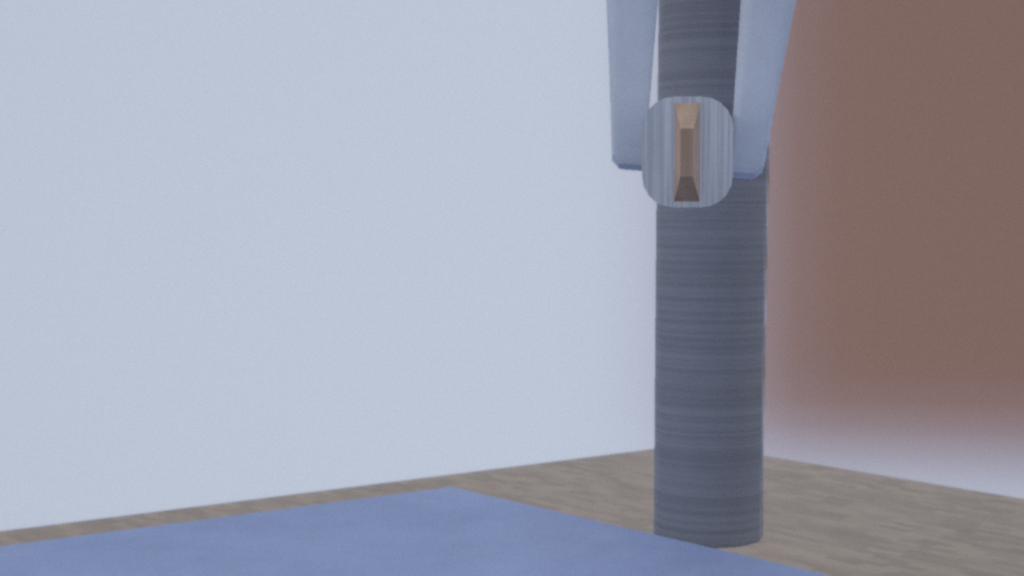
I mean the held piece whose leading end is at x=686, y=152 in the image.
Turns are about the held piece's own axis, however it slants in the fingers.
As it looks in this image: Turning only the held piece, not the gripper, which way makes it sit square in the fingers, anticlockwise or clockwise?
clockwise
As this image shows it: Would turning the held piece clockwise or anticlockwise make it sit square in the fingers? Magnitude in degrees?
clockwise, 4°
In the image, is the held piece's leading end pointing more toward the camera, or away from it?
toward
